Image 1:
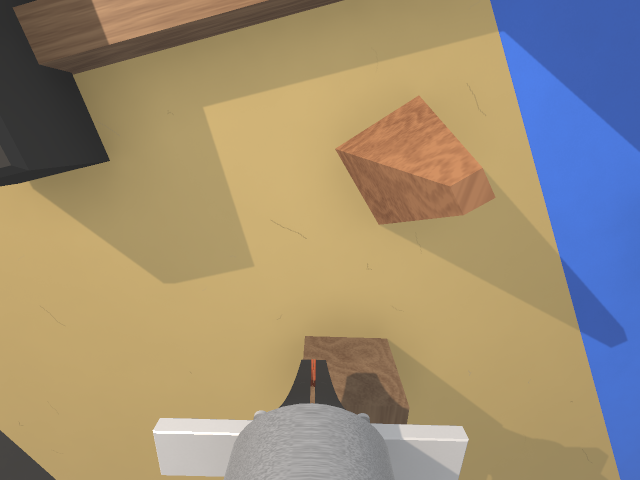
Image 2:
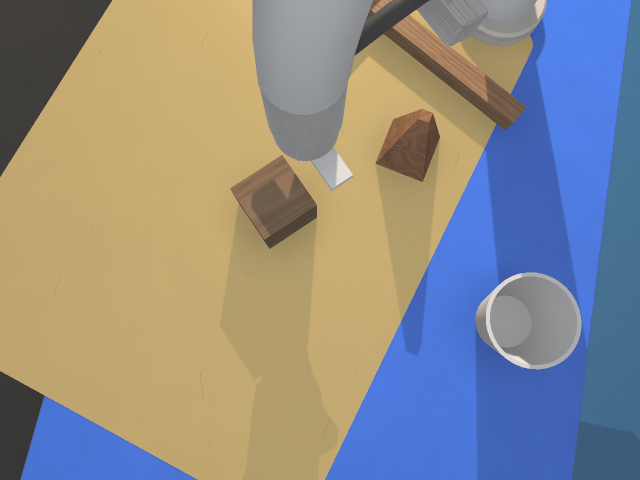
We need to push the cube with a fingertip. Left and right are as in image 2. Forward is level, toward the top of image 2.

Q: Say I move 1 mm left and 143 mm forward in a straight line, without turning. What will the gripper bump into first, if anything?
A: Nothing
